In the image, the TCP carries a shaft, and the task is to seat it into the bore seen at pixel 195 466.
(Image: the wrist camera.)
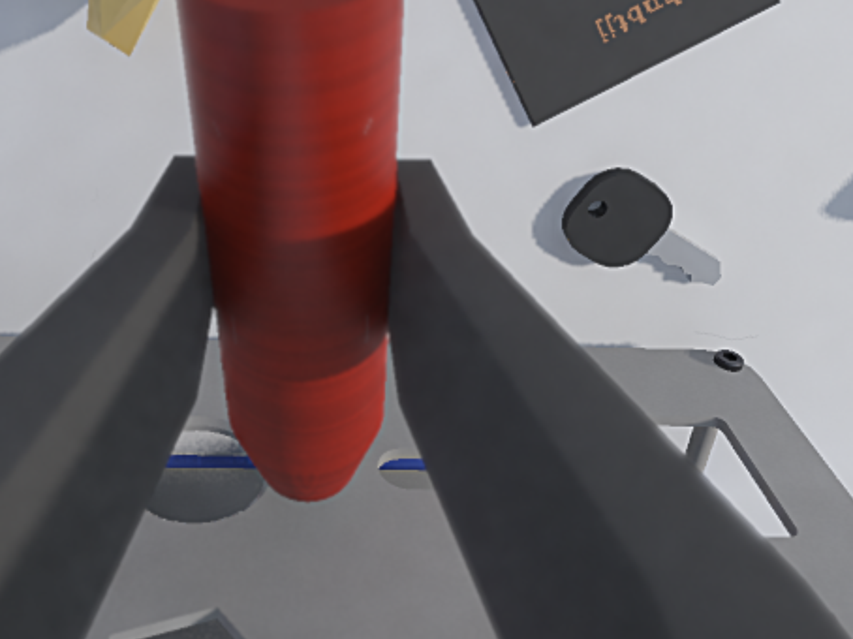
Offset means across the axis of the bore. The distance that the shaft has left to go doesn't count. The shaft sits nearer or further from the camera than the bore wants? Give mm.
Nearer, 7.7 mm.

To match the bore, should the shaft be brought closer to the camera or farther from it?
Farther

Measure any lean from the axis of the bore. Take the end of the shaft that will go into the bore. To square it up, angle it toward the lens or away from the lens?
Toward the lens

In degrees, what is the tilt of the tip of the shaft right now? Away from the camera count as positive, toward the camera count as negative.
+13°

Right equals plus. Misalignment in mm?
19.3 mm

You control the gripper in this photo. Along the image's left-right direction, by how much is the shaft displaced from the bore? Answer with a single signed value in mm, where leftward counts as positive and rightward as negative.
-19.3 mm

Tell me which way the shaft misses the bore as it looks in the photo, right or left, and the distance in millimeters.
Right, 19.3 millimeters

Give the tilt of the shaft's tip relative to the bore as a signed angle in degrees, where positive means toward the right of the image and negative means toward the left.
+5°

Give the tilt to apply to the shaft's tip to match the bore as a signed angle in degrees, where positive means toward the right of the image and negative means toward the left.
-5°

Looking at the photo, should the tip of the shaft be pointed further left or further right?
It should be pointed further left.
